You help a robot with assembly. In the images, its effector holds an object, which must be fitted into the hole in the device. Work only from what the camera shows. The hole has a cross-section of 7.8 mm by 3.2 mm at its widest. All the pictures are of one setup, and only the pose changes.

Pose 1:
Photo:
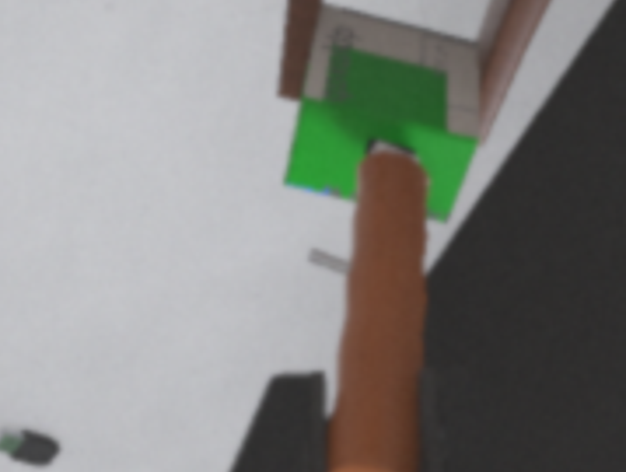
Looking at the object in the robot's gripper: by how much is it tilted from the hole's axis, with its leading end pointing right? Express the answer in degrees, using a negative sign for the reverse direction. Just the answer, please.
0
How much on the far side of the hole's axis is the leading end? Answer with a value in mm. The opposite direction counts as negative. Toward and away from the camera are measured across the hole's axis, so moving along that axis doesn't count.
-1.5
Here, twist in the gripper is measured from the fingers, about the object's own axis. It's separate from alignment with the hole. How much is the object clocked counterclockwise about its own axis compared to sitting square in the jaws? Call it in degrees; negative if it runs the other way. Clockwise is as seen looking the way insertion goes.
-25
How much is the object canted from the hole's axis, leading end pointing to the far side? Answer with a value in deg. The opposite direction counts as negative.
0
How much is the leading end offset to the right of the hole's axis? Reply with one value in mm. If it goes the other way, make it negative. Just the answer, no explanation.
0.8

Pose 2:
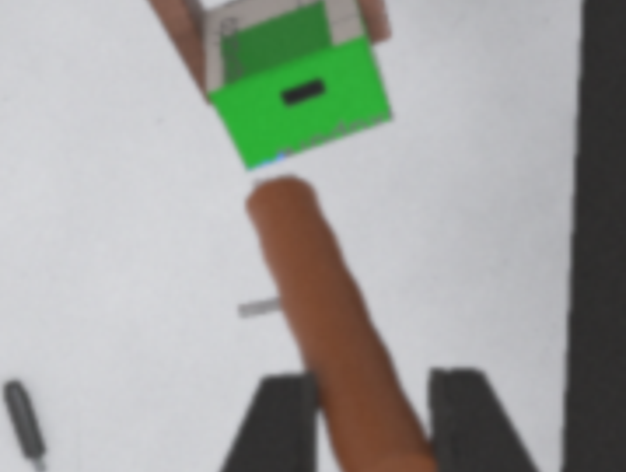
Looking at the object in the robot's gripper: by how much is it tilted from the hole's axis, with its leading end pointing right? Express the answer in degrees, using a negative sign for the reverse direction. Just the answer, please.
-9
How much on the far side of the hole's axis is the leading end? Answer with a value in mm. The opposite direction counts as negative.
1.9
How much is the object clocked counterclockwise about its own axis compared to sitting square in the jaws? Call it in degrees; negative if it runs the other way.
1
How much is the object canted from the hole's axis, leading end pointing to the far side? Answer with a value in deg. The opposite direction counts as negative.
3
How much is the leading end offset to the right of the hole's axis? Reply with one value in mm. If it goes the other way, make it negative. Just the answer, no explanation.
-6.9

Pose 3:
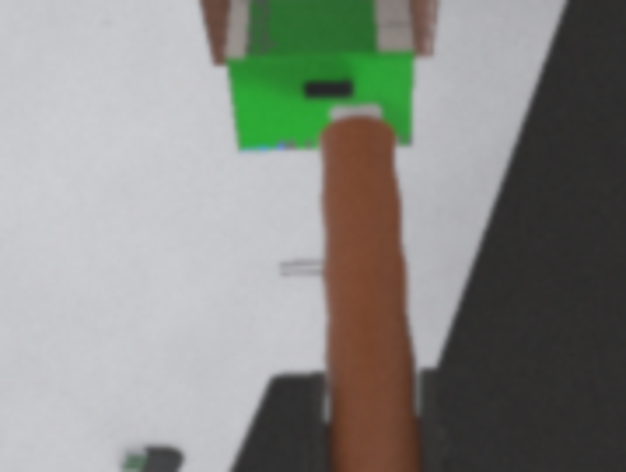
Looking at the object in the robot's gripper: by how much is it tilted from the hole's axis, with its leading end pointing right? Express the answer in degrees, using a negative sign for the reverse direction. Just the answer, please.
-1
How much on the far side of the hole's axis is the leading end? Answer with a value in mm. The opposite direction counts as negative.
0.2
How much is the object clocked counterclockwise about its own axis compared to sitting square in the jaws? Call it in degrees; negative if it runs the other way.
0
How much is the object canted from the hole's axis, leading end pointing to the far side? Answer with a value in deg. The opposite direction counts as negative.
-6
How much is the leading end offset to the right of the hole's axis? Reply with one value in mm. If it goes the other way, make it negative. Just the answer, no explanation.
4.0

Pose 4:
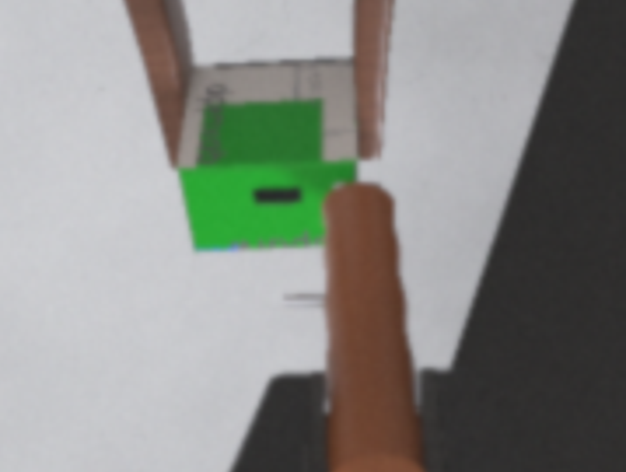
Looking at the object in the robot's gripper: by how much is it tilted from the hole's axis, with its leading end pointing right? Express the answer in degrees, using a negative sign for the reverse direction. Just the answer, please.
0
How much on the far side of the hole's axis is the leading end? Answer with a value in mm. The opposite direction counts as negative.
-1.7
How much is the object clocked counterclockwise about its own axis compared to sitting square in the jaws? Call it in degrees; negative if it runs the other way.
0
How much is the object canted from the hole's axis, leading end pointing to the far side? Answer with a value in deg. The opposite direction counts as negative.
8
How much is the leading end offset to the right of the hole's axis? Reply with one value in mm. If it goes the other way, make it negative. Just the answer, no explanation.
13.1

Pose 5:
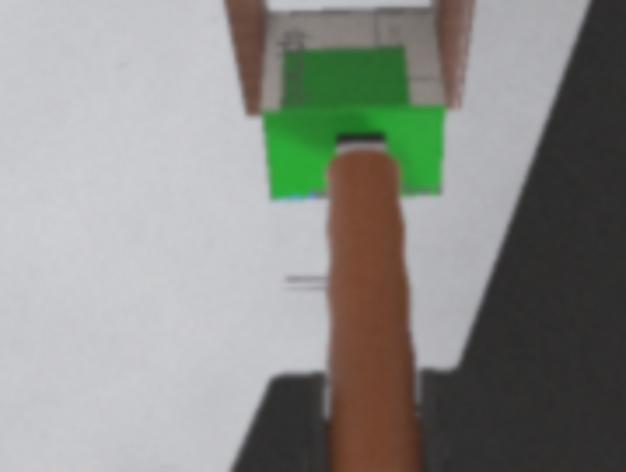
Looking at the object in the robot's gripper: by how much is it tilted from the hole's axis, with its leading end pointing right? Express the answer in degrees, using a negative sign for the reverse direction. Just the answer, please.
0
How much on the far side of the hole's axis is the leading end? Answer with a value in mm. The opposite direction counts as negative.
0.0
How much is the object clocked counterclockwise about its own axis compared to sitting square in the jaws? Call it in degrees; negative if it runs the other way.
0
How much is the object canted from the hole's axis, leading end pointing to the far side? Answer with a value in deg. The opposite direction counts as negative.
0
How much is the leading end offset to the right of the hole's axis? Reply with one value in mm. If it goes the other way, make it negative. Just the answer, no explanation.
0.0

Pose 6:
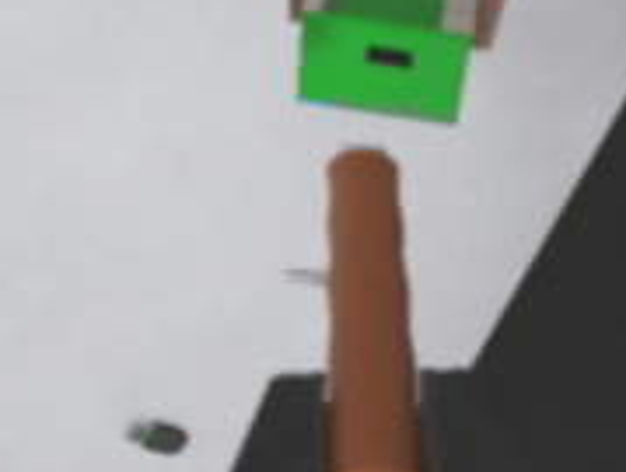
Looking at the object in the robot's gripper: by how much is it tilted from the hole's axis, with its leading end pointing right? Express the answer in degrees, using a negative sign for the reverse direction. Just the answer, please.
-9
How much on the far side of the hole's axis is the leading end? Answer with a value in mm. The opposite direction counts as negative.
4.6
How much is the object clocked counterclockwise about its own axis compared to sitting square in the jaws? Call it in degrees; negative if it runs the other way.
-8
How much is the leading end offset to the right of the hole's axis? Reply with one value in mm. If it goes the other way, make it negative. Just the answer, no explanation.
-1.0

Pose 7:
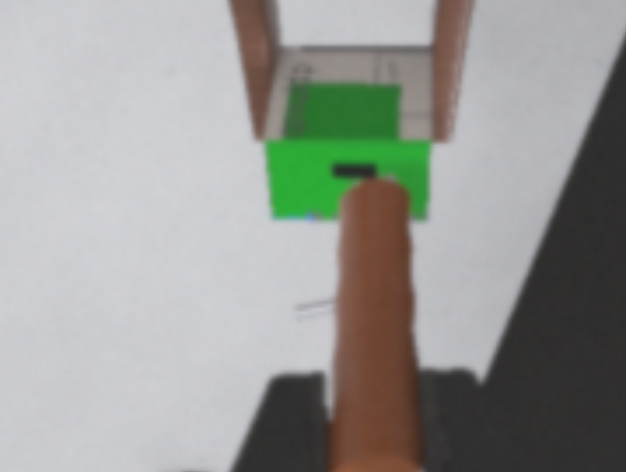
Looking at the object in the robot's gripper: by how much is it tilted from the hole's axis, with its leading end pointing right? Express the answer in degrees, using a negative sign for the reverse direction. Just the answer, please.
-2
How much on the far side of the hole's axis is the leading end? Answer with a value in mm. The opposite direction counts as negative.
-6.6
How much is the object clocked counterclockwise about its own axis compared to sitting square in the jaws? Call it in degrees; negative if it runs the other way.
14
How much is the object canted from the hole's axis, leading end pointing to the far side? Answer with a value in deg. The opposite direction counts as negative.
7
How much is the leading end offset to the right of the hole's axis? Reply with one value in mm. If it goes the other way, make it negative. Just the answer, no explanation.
3.6

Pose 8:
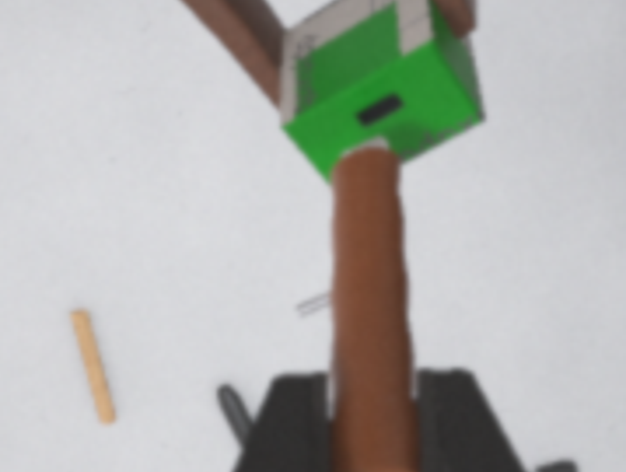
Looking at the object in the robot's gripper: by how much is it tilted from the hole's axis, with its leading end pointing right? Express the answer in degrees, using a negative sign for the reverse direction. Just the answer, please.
0
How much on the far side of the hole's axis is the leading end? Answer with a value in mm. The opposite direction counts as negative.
2.6
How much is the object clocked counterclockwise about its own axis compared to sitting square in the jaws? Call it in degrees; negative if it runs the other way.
28
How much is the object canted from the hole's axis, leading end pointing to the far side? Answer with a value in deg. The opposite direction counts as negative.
0
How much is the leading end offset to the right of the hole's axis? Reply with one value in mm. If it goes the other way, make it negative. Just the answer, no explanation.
-2.7
